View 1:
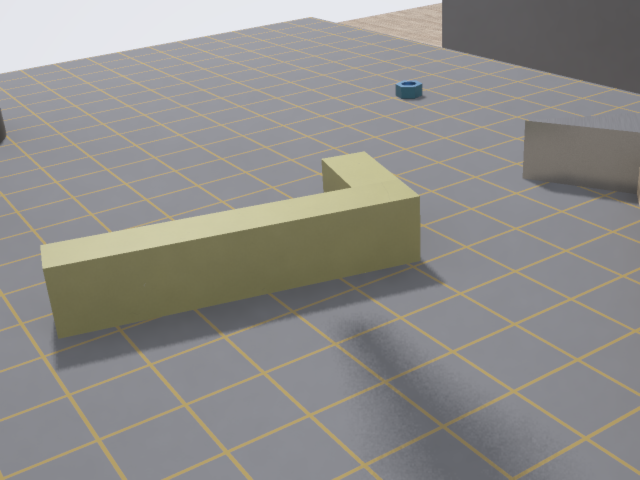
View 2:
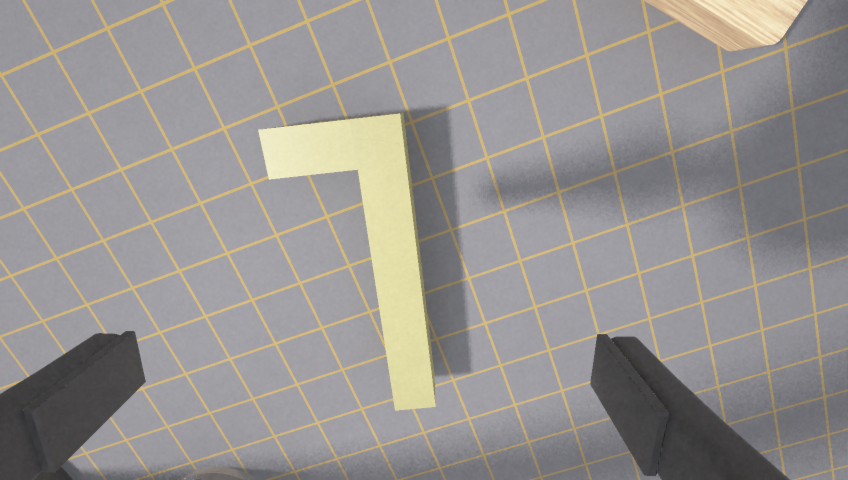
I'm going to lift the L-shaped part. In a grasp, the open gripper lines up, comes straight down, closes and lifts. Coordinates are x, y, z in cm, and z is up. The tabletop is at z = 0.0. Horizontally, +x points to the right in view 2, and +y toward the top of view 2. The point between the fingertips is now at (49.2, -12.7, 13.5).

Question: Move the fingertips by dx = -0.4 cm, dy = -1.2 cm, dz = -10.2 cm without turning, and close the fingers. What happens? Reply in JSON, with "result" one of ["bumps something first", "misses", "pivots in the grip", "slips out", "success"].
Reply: {"result": "misses"}

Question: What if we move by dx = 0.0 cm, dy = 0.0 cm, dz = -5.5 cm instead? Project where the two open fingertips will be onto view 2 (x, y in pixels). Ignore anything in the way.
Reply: (240, 268) and (534, 270)

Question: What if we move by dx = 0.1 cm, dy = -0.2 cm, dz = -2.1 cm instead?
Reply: (192, 318) and (565, 321)

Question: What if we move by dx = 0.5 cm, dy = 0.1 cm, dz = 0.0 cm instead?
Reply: (163, 353) and (615, 356)

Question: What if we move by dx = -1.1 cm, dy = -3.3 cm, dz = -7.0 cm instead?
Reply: (237, 331) and (490, 332)

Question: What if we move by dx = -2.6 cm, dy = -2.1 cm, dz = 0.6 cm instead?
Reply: (31, 449) and (478, 452)

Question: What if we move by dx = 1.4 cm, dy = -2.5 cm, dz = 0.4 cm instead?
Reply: (213, 460) and (648, 462)
